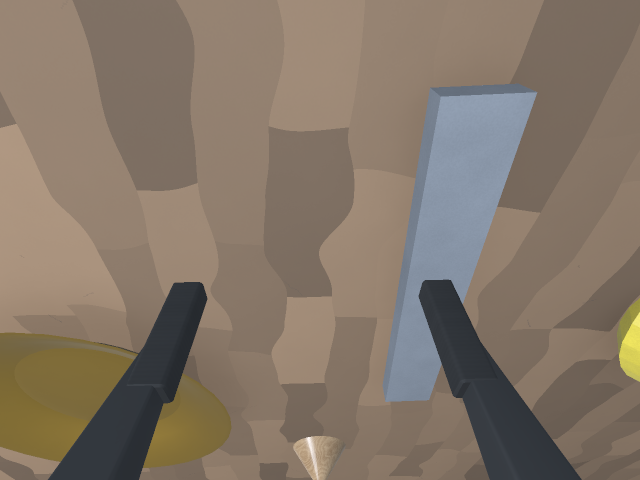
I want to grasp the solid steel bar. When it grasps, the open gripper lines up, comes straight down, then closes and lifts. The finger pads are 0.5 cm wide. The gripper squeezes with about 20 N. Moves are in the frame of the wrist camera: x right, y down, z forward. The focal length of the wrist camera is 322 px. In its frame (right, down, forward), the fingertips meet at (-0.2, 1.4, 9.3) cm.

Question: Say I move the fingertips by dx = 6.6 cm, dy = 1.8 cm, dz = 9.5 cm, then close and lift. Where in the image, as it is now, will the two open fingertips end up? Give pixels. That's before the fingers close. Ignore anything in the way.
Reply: (377, 295) and (482, 294)

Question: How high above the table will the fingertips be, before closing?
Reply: 0.7 cm

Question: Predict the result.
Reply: It's held firmly, and lifts cleanly.
